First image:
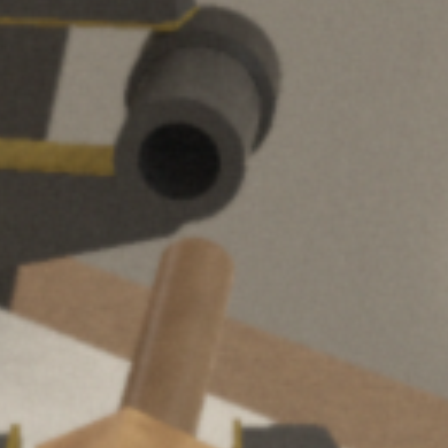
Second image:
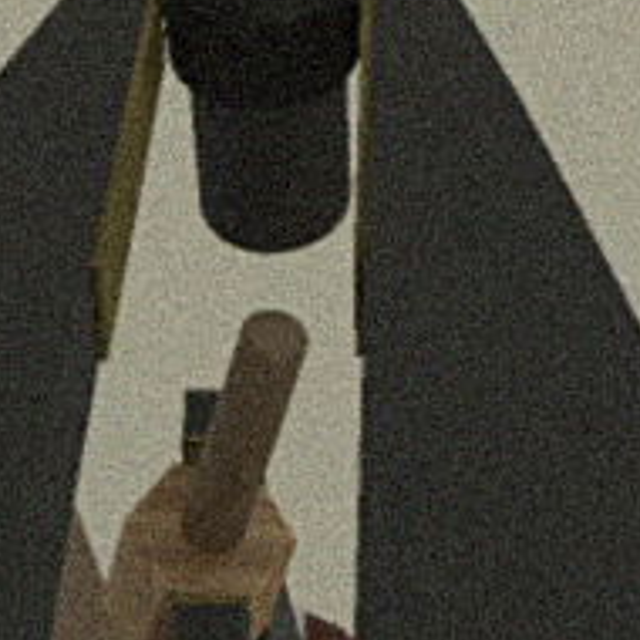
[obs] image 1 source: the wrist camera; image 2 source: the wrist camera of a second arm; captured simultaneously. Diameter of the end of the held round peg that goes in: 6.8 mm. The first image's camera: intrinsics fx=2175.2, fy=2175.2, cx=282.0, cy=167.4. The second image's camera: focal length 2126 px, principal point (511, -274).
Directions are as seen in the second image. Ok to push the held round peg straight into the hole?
No. Swing the held round peg's rear end 15 degrees to the right and 3 degrees away from the viewer, pivoting on its tip. Shift the held round peg 0.7 mm to the right and 4.6 mm toward the viewer. Then guide it straight in.
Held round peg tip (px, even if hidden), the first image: (198, 263)
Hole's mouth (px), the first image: (179, 161)
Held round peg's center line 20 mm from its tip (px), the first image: (159, 413)
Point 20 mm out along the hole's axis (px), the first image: (153, 236)
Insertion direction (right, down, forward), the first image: [0.07, -0.35, 0.94]
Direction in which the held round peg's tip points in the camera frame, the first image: [0.13, -0.58, 0.81]
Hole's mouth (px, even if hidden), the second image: (275, 195)
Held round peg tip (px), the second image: (276, 332)
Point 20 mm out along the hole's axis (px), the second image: (284, 343)
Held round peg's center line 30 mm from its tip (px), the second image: (210, 533)
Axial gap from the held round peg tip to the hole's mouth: 24.0 mm
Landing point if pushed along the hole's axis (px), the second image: (265, 157)
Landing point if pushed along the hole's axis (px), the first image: (224, 171)
